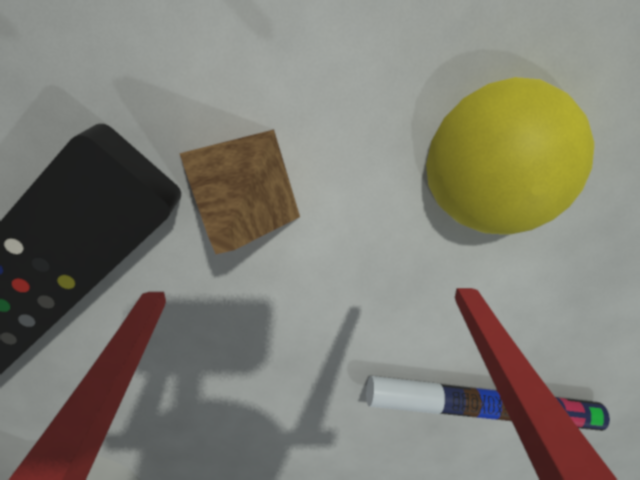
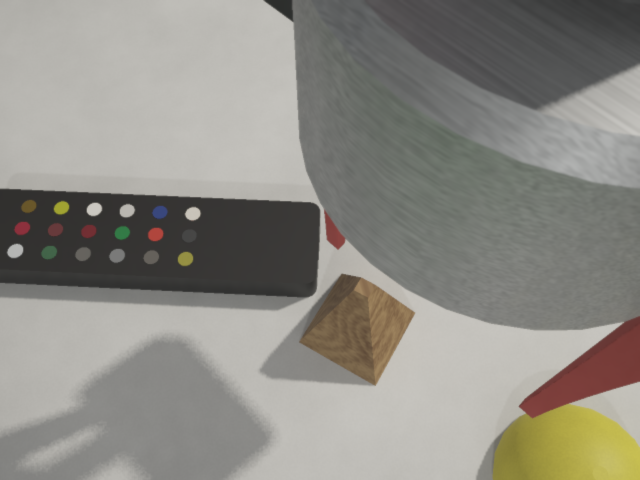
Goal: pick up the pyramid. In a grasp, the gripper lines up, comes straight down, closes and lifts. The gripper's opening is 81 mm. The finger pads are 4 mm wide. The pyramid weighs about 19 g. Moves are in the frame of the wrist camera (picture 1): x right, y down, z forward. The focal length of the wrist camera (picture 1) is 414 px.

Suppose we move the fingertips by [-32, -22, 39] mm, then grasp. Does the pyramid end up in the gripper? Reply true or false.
true

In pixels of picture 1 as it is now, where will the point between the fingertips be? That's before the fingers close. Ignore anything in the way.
[227, 223]

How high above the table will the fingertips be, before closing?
28 mm

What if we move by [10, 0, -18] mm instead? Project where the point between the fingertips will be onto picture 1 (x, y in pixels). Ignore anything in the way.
[351, 305]

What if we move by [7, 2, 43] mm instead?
[331, 284]

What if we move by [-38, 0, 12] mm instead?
[189, 289]

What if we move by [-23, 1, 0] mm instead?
[230, 299]

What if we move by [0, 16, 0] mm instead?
[311, 353]

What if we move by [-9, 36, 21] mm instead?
[284, 395]

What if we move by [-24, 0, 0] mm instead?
[225, 294]
